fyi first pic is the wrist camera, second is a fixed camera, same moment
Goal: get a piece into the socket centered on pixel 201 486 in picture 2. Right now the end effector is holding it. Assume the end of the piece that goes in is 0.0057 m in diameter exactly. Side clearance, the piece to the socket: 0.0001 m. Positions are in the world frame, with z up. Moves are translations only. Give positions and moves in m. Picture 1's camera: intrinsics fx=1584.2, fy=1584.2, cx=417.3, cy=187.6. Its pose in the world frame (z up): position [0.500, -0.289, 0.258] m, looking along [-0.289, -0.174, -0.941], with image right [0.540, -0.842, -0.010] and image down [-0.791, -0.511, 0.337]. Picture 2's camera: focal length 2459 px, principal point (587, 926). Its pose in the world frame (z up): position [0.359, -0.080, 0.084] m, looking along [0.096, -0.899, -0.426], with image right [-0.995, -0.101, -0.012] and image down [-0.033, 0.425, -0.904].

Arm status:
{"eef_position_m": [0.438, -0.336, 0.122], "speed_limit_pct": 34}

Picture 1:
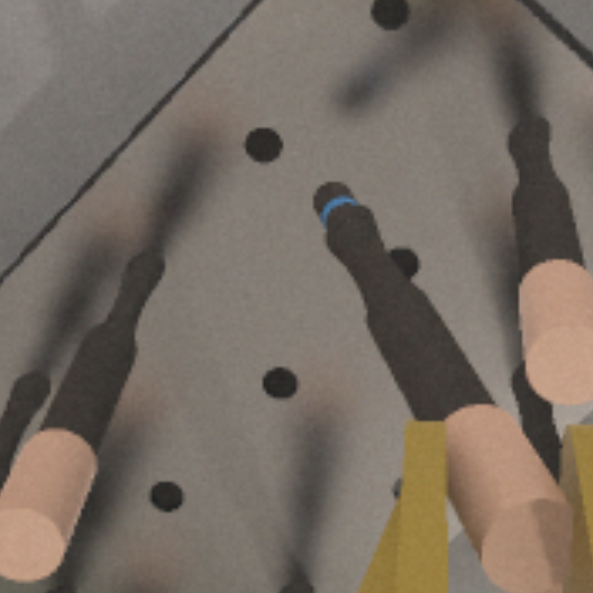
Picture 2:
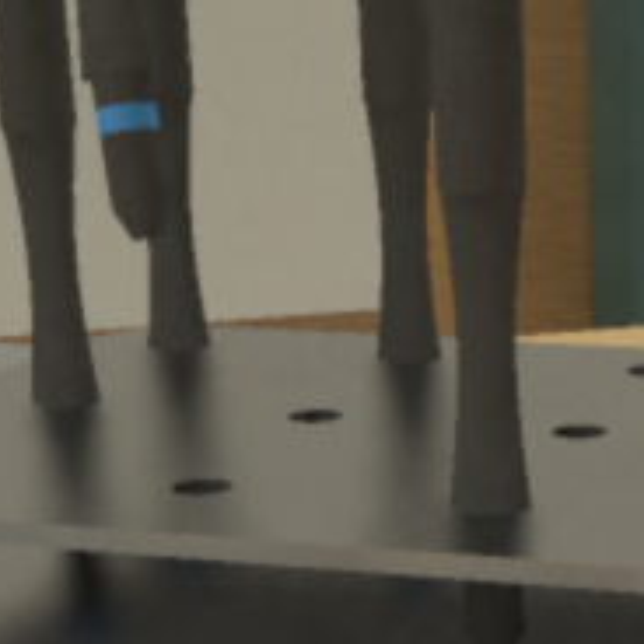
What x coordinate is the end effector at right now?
0.438
